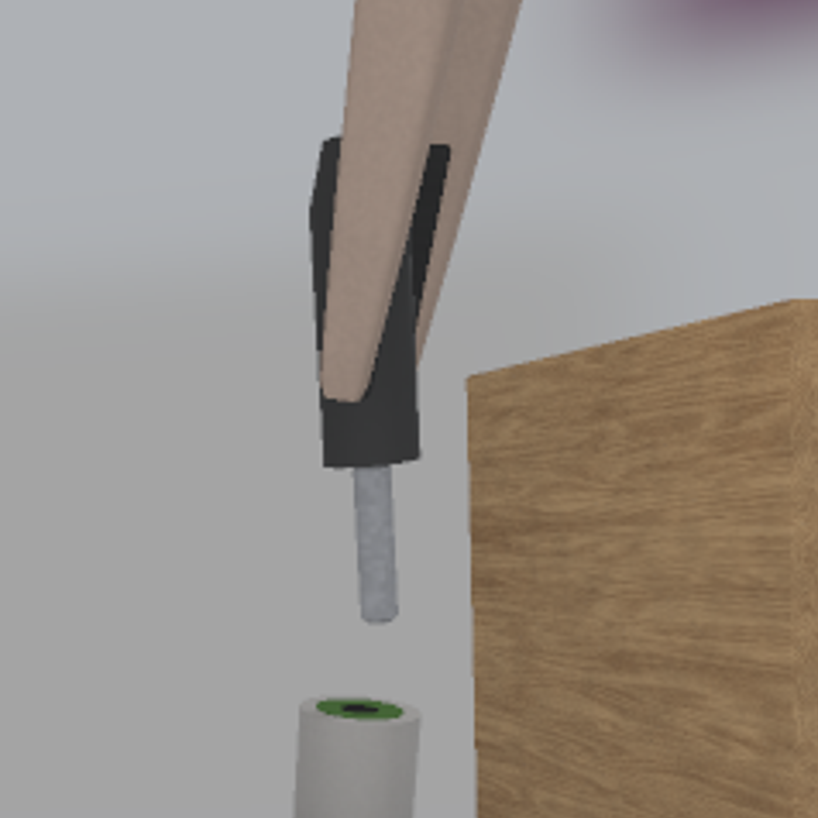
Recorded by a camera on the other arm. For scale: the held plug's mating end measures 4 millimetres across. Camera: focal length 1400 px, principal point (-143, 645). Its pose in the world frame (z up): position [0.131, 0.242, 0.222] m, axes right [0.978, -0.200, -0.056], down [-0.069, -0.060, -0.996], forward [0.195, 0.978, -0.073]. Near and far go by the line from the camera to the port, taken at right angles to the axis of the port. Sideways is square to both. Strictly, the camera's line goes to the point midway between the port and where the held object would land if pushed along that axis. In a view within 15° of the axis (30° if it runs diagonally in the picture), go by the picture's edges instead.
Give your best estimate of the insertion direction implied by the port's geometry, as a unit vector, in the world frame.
[-0.02, 0.14, -0.99]

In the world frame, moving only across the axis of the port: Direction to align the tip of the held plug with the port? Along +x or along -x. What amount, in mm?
-x, 1.0 mm

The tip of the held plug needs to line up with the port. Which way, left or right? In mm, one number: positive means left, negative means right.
+1.5

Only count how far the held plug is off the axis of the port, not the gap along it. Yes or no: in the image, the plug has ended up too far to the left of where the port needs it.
No

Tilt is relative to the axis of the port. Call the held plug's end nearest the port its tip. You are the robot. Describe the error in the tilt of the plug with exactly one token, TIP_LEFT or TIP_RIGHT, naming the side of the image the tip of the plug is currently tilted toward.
TIP_RIGHT

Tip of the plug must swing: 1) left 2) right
1

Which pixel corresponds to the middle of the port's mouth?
(359, 709)

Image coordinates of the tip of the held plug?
(379, 621)

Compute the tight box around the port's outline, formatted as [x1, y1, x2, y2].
[340, 704, 379, 713]

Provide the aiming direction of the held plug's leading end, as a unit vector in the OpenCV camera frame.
[0.12, 0.97, 0.19]

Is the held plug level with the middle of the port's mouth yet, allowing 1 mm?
no

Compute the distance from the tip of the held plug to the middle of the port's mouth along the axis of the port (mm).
10.5 mm

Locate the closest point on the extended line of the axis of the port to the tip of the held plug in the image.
(365, 619)

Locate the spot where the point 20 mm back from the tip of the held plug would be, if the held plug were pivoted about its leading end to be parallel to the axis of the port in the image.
(392, 442)

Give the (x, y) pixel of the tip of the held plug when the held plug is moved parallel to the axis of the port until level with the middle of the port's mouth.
(373, 711)

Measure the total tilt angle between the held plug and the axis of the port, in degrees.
7°
